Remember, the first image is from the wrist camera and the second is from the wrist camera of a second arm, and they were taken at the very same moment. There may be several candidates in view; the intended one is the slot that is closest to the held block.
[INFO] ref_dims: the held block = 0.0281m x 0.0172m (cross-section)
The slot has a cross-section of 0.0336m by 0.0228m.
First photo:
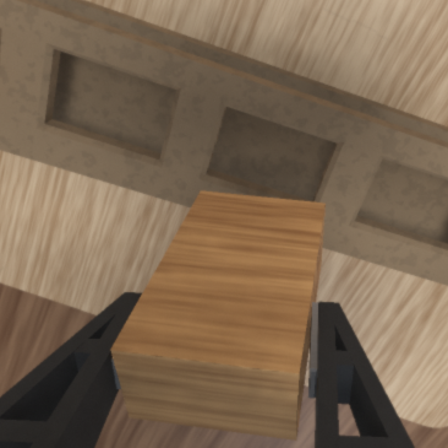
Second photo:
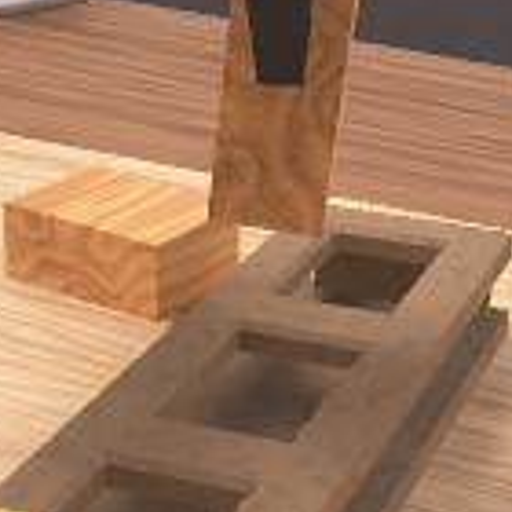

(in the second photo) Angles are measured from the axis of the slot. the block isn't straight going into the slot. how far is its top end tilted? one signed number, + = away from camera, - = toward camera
-6°

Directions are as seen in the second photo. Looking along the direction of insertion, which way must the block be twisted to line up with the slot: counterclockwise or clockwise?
clockwise

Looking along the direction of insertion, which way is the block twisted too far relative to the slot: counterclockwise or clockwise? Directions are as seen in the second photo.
counterclockwise

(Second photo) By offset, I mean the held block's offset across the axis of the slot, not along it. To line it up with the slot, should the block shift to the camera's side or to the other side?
the camera's side

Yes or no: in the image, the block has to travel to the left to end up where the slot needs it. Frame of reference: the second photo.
Yes

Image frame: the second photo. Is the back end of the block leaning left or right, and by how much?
Right, 6°

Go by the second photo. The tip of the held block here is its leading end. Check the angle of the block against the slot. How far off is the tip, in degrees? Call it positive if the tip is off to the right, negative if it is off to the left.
-6°

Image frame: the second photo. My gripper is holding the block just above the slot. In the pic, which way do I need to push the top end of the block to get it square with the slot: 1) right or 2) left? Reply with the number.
2
